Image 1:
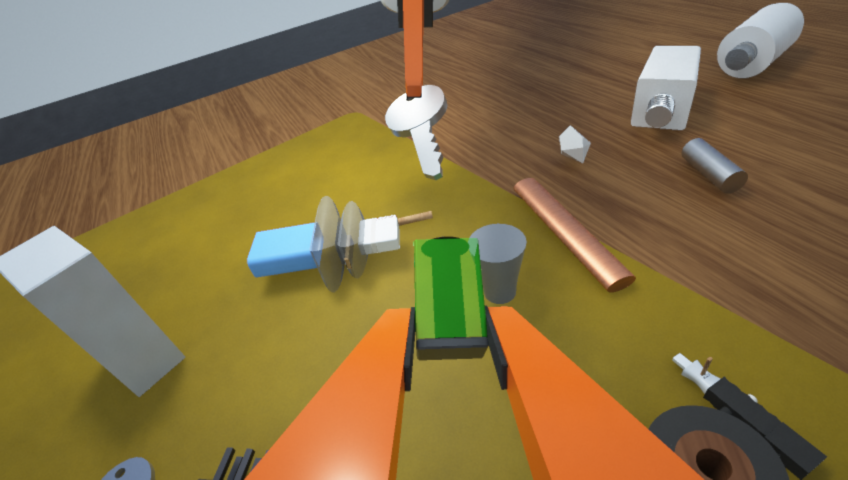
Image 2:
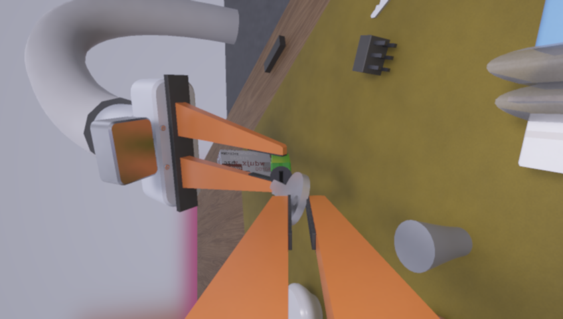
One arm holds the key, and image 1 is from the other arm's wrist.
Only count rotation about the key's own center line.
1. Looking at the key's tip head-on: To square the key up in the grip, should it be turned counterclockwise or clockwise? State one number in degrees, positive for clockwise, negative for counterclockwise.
21
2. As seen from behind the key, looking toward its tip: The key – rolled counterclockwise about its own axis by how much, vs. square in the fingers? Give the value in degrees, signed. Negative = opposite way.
-21
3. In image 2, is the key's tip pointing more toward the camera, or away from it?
away
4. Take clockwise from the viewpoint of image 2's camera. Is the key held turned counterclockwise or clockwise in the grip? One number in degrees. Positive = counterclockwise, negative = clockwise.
-21
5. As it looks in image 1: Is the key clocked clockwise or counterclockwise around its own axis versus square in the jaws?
counterclockwise
